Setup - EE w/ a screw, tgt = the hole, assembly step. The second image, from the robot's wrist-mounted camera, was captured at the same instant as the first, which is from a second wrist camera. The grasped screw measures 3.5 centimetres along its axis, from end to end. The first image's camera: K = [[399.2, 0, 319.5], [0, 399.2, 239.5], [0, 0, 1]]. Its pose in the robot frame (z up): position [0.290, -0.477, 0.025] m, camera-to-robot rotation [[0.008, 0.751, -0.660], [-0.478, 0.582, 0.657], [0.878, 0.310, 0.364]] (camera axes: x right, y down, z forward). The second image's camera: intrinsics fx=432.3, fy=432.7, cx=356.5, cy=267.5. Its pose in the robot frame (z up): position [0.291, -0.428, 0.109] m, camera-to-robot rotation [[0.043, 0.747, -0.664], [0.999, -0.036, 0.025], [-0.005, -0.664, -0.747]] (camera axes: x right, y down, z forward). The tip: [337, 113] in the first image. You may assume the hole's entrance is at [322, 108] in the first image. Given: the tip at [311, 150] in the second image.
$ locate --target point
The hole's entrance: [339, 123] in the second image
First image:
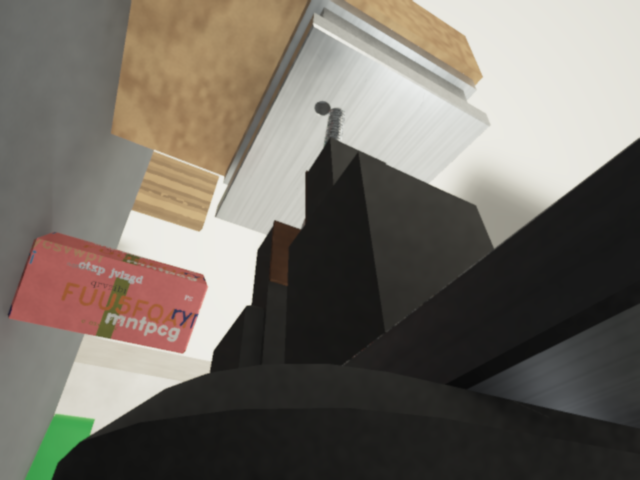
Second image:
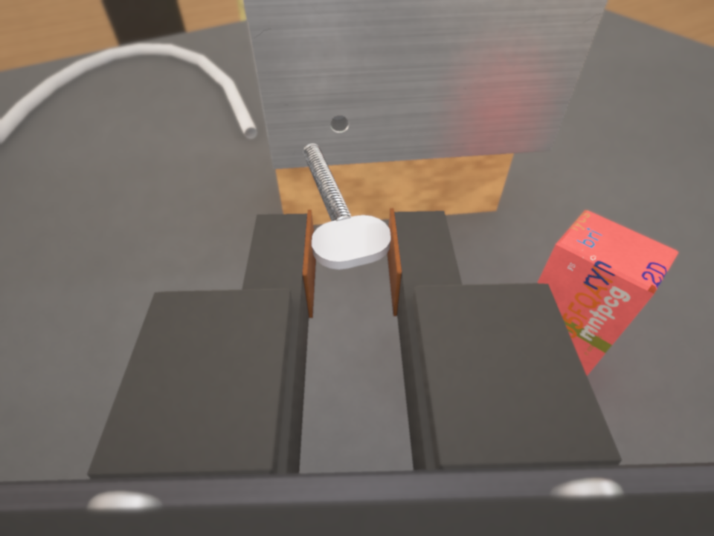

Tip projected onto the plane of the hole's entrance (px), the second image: [309, 124]

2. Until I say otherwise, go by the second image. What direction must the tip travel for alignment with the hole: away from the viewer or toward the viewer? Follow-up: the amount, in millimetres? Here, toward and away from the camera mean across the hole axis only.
Away, 0.6 mm

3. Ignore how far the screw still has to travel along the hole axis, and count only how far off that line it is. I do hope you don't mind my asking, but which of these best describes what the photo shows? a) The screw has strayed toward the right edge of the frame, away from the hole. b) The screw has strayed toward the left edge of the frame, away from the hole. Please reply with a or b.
b

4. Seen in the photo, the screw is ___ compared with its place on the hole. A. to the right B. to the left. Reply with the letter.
B
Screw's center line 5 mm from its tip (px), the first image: [334, 129]
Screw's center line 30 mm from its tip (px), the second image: [351, 242]

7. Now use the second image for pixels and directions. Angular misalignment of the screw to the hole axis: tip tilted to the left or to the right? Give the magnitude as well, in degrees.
Left, 12 degrees

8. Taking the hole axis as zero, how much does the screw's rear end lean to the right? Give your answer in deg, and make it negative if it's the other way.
12
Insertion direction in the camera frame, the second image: [-0.10, -0.74, 0.66]
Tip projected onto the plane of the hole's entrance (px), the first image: [337, 87]
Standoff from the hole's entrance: 11.1 mm
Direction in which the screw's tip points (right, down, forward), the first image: [0.14, -0.87, 0.47]
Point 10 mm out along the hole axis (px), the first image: [321, 131]

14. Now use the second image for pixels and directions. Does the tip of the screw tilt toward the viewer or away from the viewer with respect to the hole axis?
Toward

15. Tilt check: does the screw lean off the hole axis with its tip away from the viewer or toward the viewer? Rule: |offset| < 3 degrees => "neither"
neither
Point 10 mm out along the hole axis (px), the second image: [343, 147]
